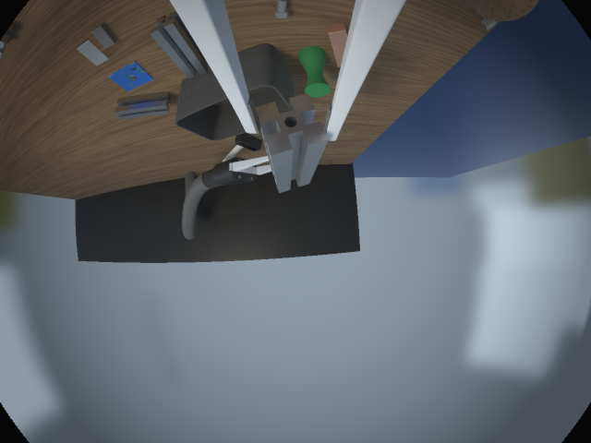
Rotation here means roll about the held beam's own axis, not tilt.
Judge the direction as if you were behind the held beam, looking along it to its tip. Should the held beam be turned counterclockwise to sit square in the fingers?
No
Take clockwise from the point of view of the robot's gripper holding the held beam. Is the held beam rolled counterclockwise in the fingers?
Yes
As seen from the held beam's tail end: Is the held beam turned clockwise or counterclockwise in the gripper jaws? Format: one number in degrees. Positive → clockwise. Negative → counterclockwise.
-25
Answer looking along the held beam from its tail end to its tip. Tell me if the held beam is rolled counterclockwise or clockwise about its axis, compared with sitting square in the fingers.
Counterclockwise
